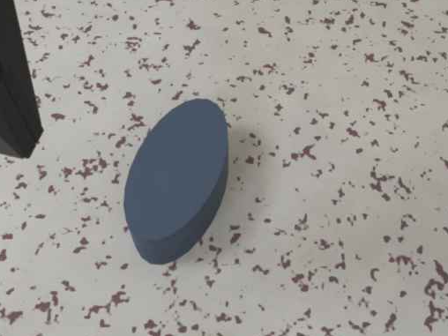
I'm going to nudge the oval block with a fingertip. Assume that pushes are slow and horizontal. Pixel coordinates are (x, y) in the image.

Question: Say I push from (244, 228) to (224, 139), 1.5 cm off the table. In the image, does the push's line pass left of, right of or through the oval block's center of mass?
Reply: Right of it

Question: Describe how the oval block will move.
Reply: It slides, and turns counterclockwise by about 15° (seen from above).
